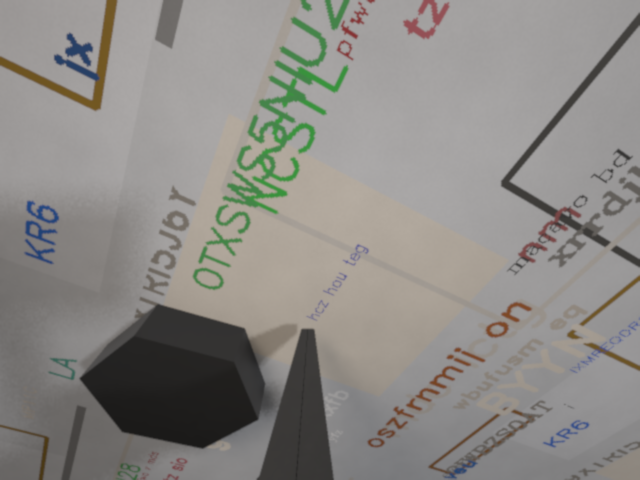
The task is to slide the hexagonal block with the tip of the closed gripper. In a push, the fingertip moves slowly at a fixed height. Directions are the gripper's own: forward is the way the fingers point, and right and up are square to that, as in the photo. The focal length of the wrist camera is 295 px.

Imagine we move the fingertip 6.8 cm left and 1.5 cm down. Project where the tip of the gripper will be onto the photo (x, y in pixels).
[165, 356]

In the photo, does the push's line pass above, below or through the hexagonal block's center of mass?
Above it

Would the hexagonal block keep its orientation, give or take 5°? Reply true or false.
false
